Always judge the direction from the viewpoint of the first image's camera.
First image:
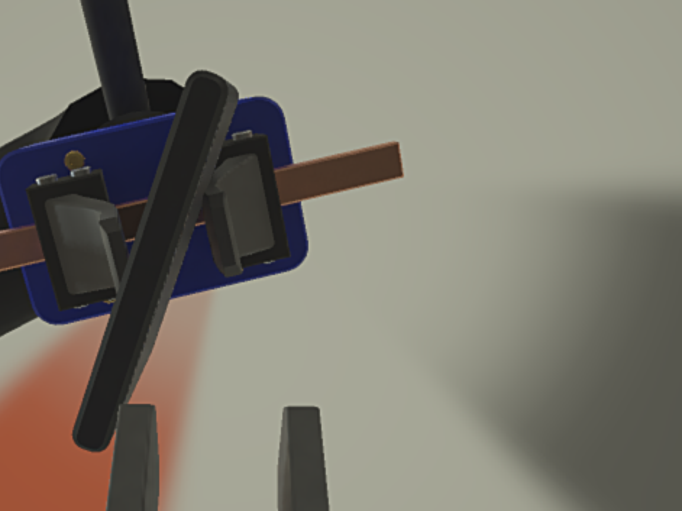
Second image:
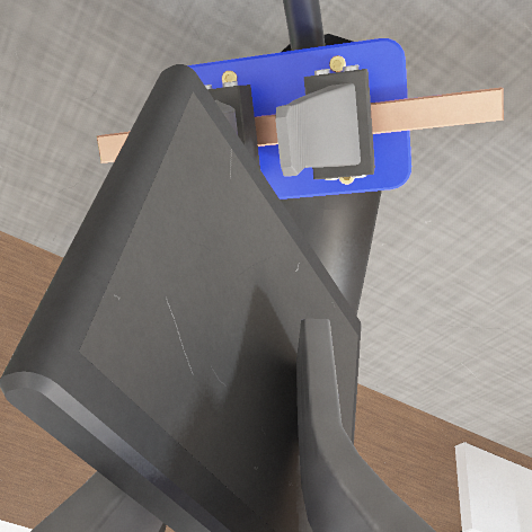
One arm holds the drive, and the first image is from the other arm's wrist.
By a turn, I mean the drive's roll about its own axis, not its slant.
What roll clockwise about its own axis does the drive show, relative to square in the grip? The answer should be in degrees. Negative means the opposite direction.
31.7
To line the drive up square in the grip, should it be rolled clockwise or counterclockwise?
counterclockwise
